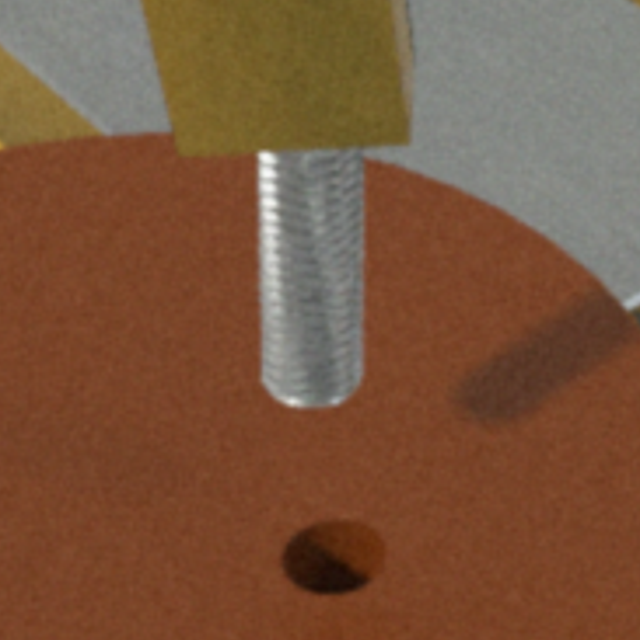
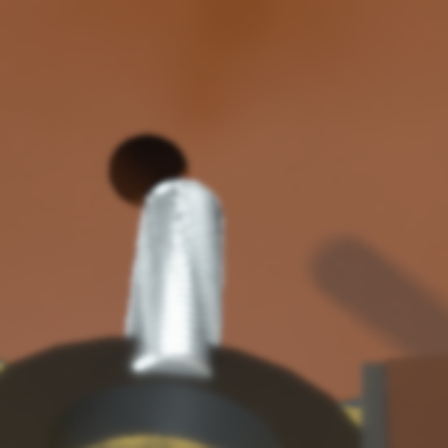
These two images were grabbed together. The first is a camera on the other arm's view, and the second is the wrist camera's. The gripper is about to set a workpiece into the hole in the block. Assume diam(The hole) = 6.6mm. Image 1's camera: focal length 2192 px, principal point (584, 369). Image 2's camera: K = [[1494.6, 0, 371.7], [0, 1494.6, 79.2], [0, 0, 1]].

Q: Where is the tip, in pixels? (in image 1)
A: (312, 379)
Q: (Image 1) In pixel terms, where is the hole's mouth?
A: (334, 556)
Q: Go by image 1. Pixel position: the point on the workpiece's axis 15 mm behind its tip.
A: (311, 173)
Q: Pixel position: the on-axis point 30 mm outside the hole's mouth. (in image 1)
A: (297, 165)
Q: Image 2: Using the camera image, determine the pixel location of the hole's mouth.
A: (148, 171)
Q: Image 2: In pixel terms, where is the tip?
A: (183, 215)
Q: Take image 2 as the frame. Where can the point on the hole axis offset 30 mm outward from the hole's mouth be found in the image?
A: (100, 350)
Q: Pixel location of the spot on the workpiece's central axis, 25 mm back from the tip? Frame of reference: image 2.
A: (167, 411)
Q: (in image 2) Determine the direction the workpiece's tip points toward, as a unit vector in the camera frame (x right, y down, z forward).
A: [-0.08, -0.37, 0.93]
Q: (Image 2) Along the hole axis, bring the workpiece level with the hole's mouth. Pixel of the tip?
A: (194, 158)
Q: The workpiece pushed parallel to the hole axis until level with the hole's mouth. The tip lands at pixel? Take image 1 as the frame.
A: (325, 515)
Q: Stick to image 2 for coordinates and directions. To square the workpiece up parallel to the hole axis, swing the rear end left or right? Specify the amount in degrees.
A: Left, 3°
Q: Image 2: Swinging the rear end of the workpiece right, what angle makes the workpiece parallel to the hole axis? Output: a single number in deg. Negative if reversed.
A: -3
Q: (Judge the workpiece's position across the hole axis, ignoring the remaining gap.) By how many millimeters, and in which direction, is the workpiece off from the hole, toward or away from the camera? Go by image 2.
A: 2 mm toward the camera
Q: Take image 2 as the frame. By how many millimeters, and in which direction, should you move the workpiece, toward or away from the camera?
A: 2 mm away from the camera
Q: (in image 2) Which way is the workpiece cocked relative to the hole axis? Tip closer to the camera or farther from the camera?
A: Closer
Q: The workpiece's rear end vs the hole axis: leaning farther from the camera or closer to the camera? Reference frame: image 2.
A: Farther
